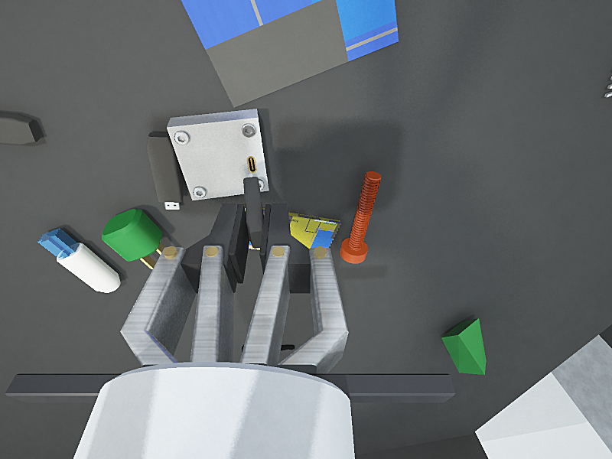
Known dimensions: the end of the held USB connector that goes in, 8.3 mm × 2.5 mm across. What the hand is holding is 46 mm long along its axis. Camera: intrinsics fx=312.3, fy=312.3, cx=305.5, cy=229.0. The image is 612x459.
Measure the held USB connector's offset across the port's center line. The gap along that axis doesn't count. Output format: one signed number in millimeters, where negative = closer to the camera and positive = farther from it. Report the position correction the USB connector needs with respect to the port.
-4.3
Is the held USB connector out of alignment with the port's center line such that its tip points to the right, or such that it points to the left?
left
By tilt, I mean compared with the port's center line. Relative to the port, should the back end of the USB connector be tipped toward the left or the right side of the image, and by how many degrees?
Toward the left side, 2 degrees
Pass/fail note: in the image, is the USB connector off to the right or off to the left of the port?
Off to the left
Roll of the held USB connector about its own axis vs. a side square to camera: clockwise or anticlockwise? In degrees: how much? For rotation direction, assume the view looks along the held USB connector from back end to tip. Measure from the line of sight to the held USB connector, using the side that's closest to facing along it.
2 degrees anticlockwise
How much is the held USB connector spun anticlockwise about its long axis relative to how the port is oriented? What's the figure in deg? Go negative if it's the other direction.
-2
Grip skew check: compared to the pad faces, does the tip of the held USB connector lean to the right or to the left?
left
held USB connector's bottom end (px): [251, 180]
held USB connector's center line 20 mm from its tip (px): [253, 202]
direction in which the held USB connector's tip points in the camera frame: [-0.19, -0.65, 0.73]
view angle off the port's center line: 29 degrees
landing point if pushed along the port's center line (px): [250, 171]
